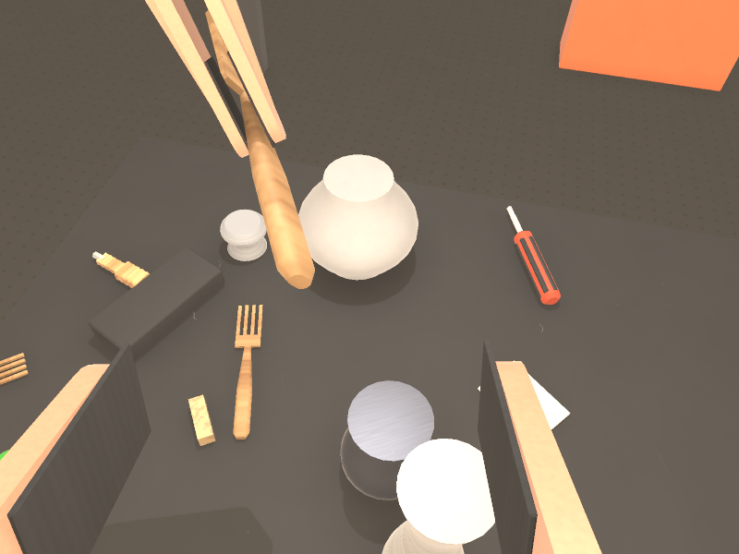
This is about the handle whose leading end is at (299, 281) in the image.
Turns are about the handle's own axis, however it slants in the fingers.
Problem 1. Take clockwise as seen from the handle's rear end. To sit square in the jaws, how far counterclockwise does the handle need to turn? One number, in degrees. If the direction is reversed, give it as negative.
18
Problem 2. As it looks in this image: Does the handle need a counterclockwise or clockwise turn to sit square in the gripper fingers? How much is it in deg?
18 degrees clockwise
